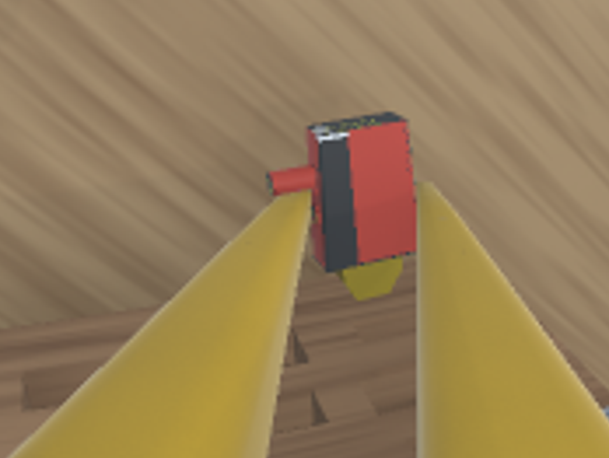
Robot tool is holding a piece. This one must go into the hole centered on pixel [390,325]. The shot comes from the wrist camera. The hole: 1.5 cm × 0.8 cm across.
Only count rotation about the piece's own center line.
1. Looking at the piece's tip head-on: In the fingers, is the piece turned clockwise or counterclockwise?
Clockwise

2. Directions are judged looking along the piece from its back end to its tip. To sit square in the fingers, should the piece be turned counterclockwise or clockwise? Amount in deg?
Clockwise, 24°

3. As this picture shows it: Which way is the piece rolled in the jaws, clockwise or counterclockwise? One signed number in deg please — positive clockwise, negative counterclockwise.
-24
